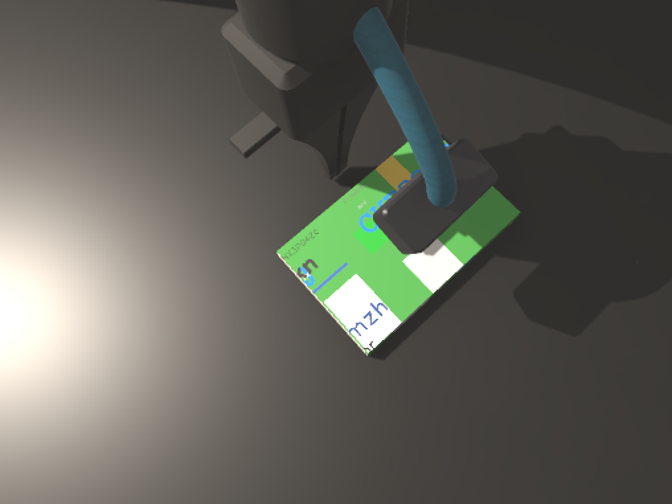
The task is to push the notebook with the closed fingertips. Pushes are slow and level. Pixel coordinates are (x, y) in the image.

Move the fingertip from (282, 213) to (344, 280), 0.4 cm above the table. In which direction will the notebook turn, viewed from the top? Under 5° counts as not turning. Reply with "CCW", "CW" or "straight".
CCW
